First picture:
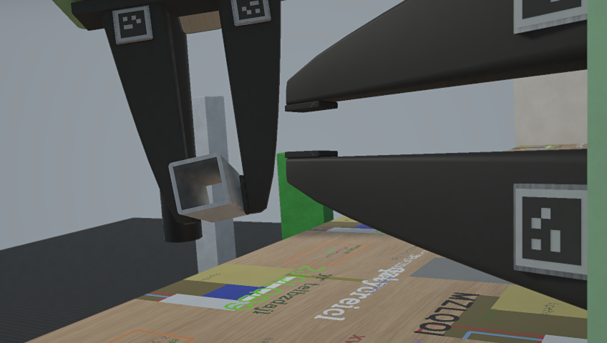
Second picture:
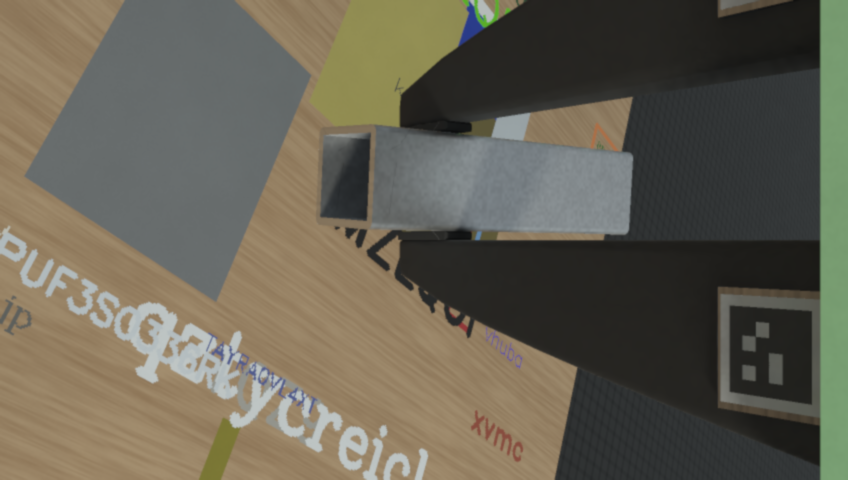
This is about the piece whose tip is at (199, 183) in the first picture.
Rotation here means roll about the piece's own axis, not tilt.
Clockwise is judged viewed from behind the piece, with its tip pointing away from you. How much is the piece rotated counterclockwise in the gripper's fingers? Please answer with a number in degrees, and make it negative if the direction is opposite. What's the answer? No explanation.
-4

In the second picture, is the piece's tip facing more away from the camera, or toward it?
away
